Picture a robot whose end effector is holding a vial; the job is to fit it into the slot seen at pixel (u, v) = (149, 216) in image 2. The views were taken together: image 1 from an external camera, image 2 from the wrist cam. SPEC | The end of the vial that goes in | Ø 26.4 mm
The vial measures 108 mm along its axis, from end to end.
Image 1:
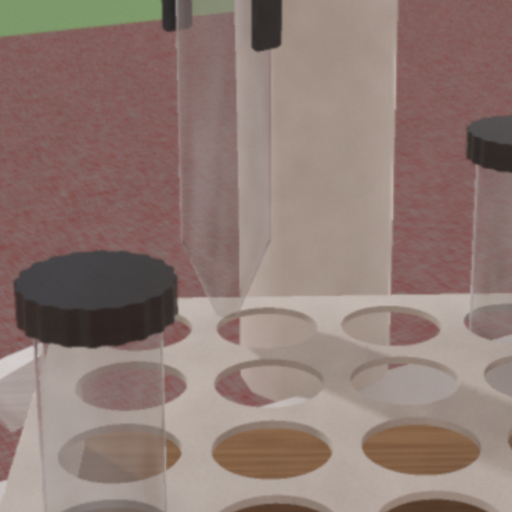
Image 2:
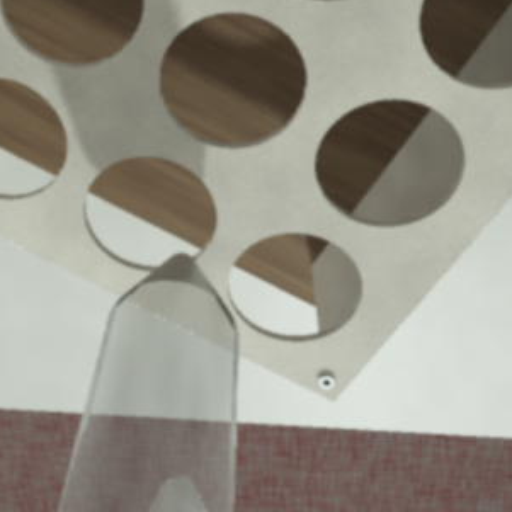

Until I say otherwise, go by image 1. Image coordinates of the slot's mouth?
(267, 327)
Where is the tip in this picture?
(227, 313)
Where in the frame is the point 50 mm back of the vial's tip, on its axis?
(225, 152)
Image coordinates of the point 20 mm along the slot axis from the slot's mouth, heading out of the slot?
(267, 263)
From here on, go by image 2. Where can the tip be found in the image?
(182, 265)
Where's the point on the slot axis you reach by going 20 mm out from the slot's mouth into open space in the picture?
(137, 269)
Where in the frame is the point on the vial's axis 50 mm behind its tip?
(157, 438)
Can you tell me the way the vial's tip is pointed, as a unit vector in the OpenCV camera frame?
[0.14, -0.42, 0.90]
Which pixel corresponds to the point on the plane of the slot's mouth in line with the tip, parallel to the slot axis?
(182, 260)
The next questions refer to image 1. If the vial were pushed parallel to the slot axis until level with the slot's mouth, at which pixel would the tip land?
(227, 318)
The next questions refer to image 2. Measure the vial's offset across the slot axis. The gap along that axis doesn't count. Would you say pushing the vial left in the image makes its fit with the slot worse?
No
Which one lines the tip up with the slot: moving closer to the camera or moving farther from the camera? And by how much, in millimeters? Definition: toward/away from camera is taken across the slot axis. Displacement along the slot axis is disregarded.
Closer, 10.0 mm
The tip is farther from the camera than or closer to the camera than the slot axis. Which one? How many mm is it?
Farther, 10.0 mm
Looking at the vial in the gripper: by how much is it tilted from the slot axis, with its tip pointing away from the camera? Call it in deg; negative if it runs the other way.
0
